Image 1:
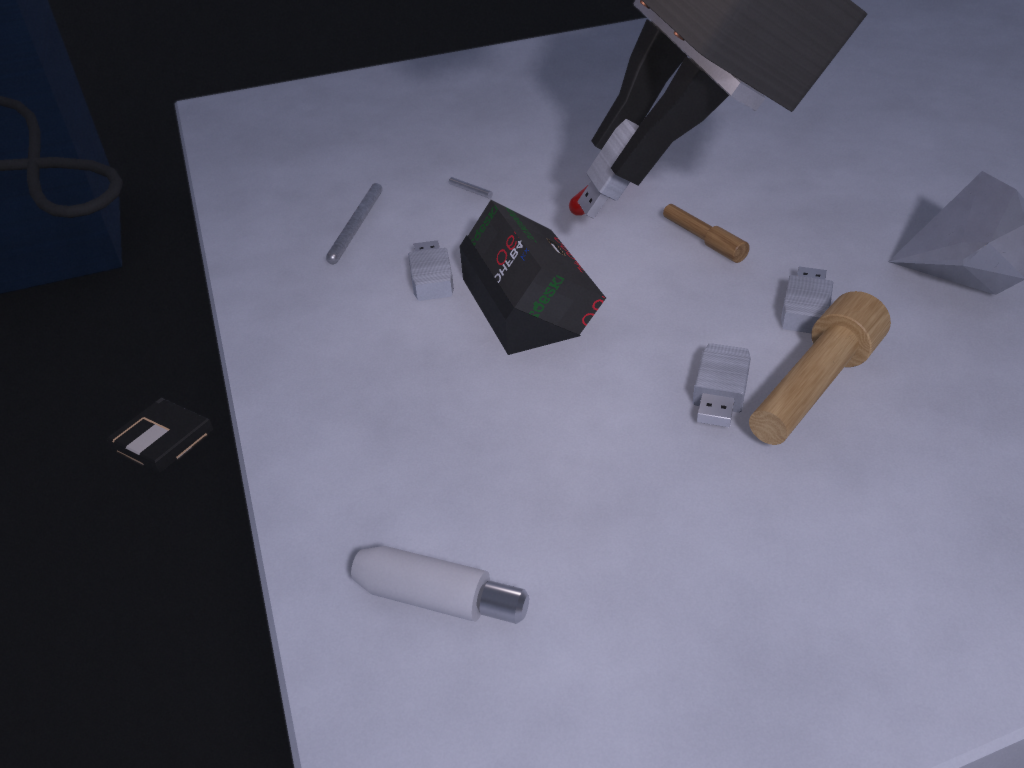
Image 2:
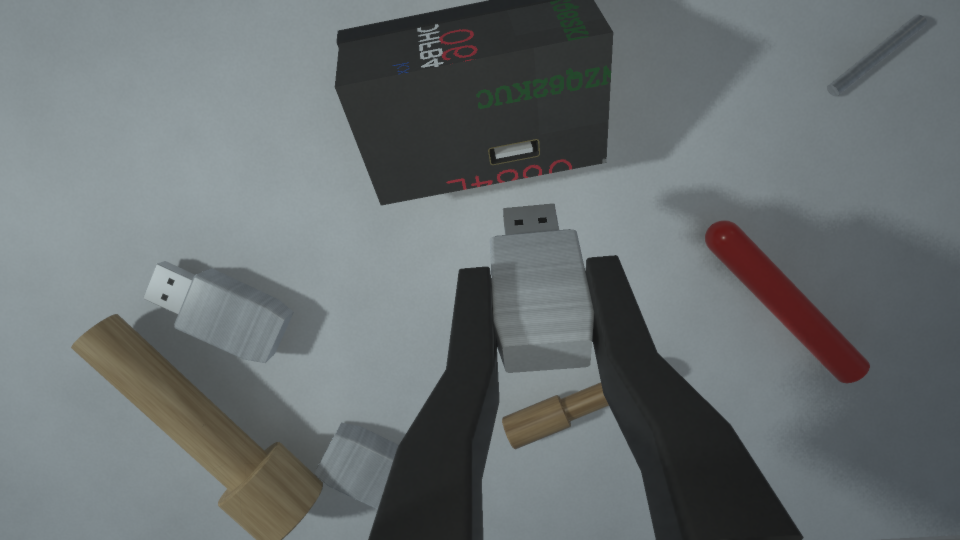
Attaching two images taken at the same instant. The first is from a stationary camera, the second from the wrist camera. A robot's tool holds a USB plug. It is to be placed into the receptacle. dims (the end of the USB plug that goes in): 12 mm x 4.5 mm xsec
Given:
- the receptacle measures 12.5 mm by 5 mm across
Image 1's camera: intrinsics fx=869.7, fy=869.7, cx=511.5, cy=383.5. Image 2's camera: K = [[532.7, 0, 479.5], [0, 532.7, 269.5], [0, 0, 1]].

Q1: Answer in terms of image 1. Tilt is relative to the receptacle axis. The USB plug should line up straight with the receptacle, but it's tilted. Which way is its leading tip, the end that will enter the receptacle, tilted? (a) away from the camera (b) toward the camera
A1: a
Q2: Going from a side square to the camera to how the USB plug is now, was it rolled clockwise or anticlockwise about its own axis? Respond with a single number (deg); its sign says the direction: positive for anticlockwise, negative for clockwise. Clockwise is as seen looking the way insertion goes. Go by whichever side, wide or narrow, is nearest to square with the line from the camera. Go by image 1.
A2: +33
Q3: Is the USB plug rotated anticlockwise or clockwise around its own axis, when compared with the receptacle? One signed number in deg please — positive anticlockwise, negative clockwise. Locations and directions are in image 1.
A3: -2
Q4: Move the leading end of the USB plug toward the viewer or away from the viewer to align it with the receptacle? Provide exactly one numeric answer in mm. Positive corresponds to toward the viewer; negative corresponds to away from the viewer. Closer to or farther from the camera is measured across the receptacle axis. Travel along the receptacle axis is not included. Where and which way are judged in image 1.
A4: +1
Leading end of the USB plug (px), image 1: (585, 210)
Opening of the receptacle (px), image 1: (555, 247)
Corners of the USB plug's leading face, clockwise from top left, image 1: (577, 201), (585, 205), (594, 219), (585, 215)
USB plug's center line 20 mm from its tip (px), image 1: (611, 171)
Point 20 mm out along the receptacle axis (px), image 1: (581, 209)
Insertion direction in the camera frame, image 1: [-0.54, 0.76, 0.36]
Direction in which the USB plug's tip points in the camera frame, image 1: [-0.51, 0.72, 0.47]
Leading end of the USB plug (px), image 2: (528, 212)
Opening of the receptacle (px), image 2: (514, 152)
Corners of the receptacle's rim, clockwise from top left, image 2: (488, 149), (537, 139), (539, 155), (491, 164)
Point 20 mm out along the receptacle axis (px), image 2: (528, 205)
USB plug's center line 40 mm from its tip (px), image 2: (547, 355)
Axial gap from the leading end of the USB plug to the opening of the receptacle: 20 mm
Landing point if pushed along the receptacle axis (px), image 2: (514, 158)
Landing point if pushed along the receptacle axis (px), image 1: (559, 248)
